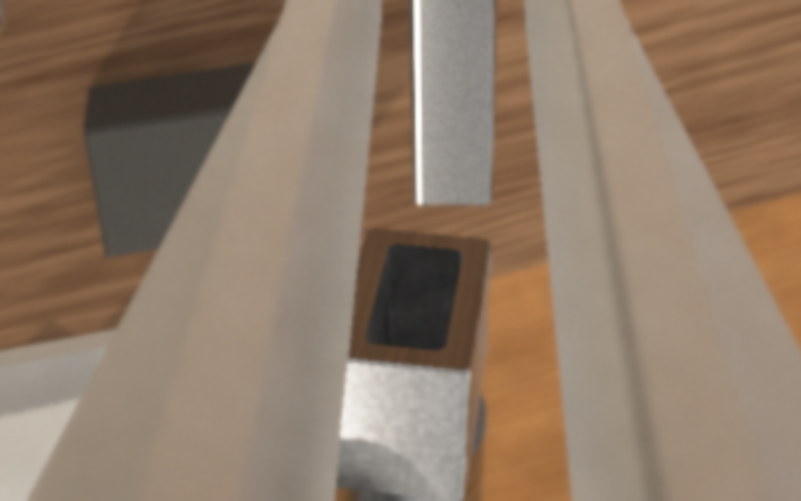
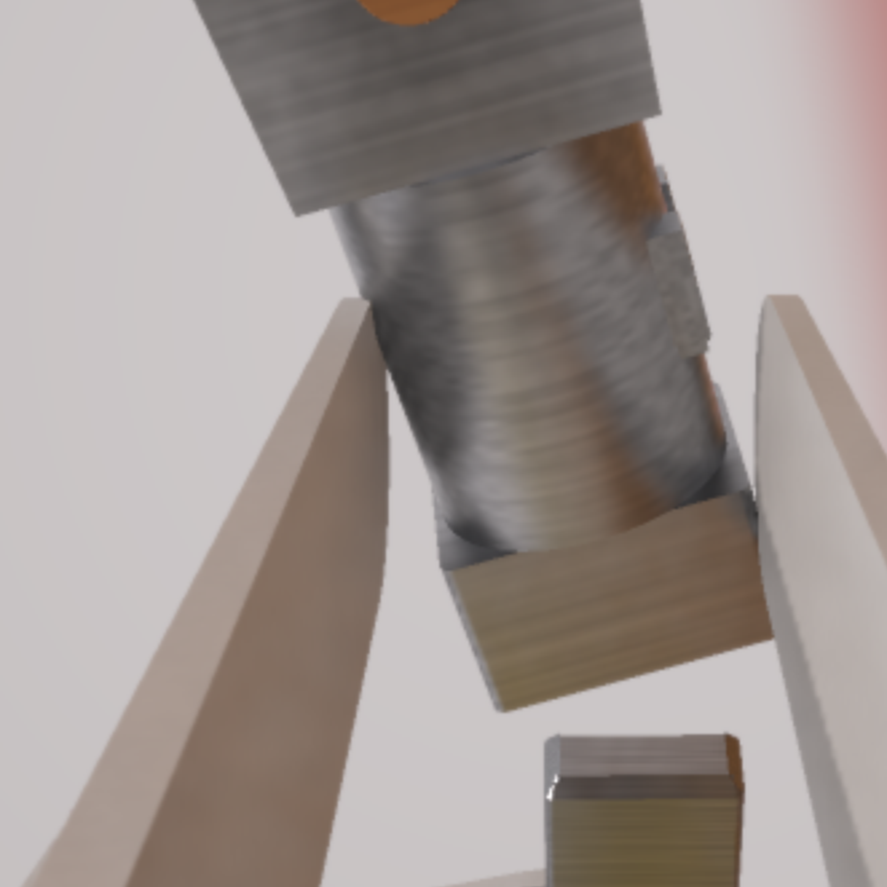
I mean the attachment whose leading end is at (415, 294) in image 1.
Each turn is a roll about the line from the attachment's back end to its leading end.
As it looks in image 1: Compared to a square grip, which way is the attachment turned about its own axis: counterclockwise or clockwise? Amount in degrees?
Clockwise, 7°
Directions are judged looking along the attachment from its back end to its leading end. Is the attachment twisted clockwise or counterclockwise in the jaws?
Counterclockwise
